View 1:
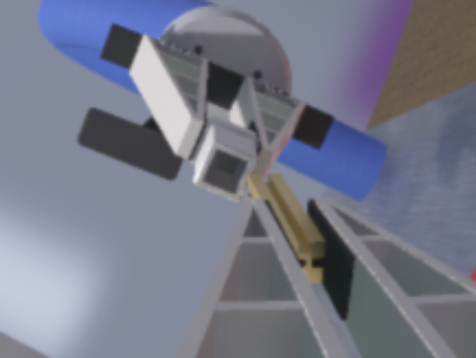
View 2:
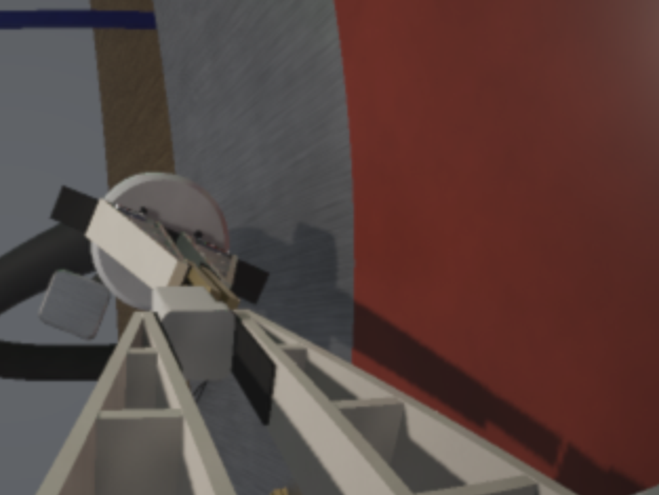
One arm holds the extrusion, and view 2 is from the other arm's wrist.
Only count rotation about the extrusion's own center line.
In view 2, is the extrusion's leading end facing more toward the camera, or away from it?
Toward
